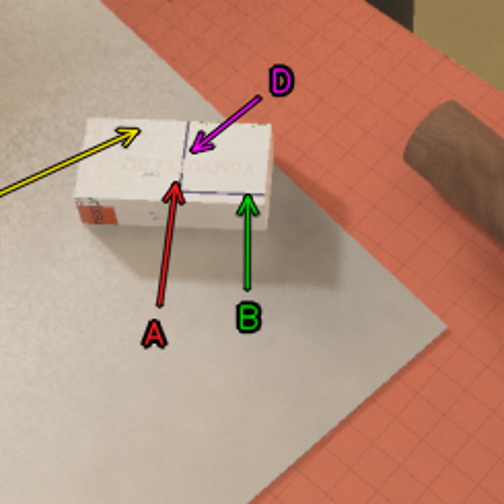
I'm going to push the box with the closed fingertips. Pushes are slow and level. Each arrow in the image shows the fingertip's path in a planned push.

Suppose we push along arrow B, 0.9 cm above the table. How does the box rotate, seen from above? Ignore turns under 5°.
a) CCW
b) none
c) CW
a
